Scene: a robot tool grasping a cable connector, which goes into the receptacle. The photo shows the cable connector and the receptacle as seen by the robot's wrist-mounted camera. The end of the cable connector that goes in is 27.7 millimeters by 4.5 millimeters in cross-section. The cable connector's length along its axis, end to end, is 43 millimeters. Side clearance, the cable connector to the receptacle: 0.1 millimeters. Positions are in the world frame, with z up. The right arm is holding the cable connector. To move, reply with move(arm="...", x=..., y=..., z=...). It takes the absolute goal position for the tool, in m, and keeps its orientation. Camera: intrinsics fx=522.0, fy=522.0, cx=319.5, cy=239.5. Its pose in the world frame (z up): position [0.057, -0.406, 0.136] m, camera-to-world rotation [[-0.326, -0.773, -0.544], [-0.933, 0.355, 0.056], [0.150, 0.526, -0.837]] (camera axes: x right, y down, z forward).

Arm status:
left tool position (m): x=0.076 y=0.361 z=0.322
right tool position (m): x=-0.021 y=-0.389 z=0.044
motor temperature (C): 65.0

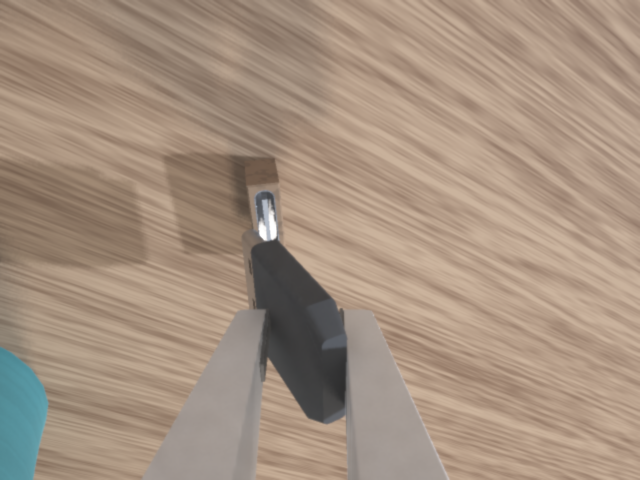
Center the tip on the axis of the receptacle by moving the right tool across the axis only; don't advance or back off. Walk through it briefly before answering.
Now at x=-0.021 y=-0.389 z=0.044
Move by x=0.004 y=-0.007 z=0.000
x: -0.021 + 0.004 = -0.017
y: -0.389 - 0.007 = -0.396
z: 0.044 + 0.000 = 0.044
So: move(arm="right", x=-0.017, y=-0.396, z=0.044)

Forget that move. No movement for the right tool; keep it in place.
move(arm="right", x=-0.021, y=-0.389, z=0.044)

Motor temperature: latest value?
65.0 C
